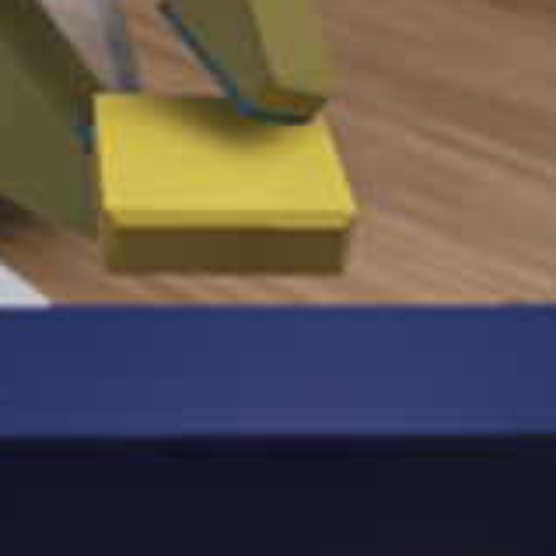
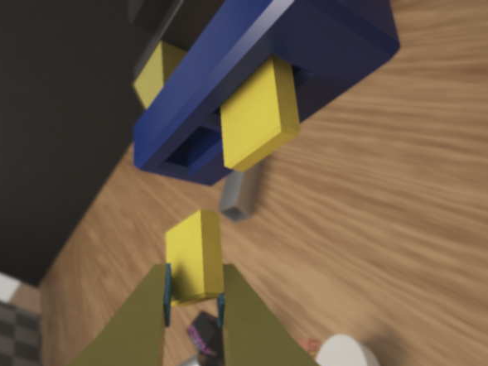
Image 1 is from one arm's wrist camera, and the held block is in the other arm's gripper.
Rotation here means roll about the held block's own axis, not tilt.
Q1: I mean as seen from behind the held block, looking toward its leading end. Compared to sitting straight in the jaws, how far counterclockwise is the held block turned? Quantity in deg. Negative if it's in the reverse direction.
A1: -30

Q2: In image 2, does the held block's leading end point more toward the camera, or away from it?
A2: away

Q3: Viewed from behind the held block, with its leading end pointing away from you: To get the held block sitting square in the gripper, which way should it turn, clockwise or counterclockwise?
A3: counterclockwise

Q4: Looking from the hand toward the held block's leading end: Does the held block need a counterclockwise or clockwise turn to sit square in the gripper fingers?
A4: counterclockwise
